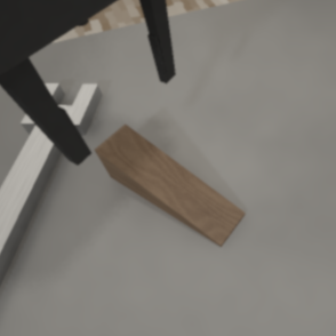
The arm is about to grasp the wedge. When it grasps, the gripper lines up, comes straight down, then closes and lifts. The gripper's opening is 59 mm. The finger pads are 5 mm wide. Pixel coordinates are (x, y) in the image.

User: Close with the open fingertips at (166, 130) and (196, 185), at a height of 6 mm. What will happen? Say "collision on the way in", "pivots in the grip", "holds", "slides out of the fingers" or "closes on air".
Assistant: collision on the way in
